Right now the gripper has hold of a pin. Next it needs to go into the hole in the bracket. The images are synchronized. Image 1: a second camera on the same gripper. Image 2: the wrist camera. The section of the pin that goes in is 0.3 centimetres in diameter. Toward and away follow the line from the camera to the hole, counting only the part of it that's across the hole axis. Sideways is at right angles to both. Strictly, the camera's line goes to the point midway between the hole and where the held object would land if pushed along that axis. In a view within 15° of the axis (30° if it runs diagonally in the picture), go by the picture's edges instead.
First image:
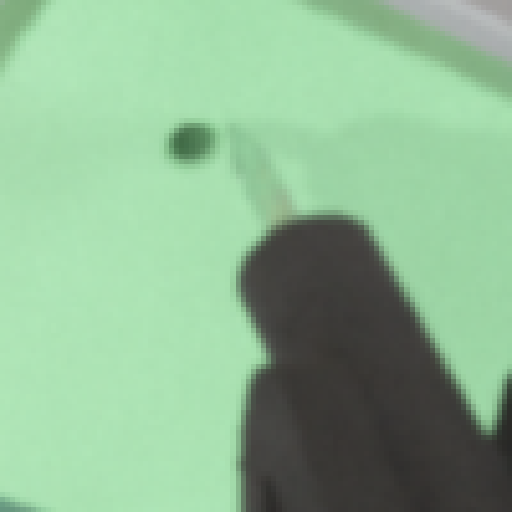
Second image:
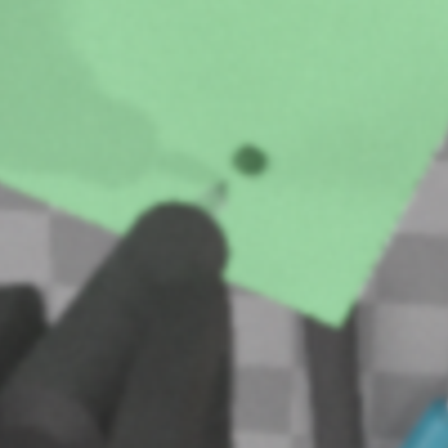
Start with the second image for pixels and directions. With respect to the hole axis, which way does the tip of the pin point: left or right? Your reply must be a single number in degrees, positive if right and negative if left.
7

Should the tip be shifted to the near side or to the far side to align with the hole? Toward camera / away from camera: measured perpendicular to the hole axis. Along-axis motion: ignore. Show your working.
The second image: tip at [225, 181], hole at [249, 163]
The first image: tip at [231, 124], hole at [193, 145]
Let g be the gap along the axis, d the offset away from the second image's camera, and s the offset to the right in the second image
s ≈ -1.7 mm
In the second image it looks 2.6 mm out along the axis: 0.46 g + 0.89 d + 0.01 s = 2.6
In the first image it looks -0.5 mm out along the axis: 0.6 g - 0.56 d - 0.57 s = -0.5
Solving: g = 0.2 mm, d = 2.8 mm
=> near side
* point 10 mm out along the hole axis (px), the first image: [221, 221]
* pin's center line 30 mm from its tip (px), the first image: [375, 400]
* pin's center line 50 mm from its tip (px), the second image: [51, 429]
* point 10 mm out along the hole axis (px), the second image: [233, 207]
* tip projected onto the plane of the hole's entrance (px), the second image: [226, 180]
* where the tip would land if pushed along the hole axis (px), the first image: [230, 123]
